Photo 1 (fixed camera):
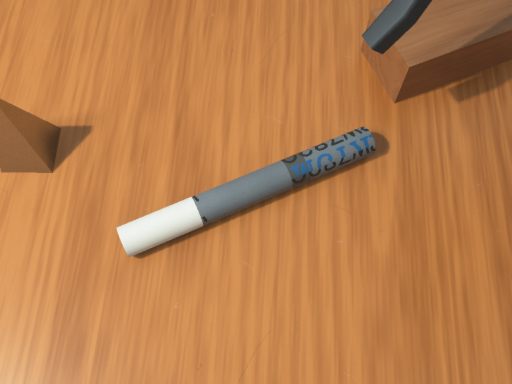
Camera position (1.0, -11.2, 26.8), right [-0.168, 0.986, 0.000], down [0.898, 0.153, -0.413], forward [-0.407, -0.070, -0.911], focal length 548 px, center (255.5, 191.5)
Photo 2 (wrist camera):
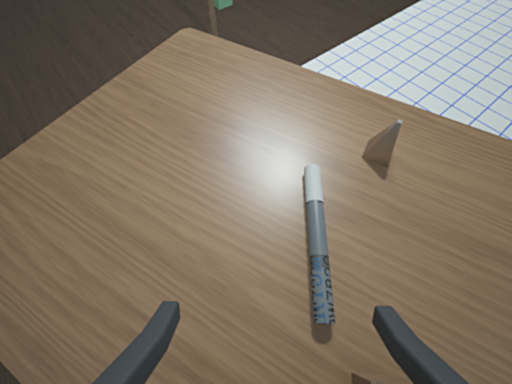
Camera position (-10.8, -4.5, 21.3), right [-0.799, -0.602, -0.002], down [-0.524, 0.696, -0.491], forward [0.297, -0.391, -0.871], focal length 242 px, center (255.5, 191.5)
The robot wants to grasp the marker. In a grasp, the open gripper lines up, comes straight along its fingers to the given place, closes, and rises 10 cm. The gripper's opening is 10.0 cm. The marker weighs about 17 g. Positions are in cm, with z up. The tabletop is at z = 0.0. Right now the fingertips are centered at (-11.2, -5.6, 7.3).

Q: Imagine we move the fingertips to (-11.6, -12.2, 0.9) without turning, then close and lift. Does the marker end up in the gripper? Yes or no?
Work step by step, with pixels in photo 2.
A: Open fingertips: (259, 250) and (377, 252)
Their height above the table: 0.9 cm
Way in: clear.
The fingers overlap it by 1.6 cm from their tips.
Width at the pads: 1.5 cm
Once gripped, the pads press on it head-on.
Weight: about 17 g
Center of mass: (317, 233)
The pads can hold that.
Answer: Yes
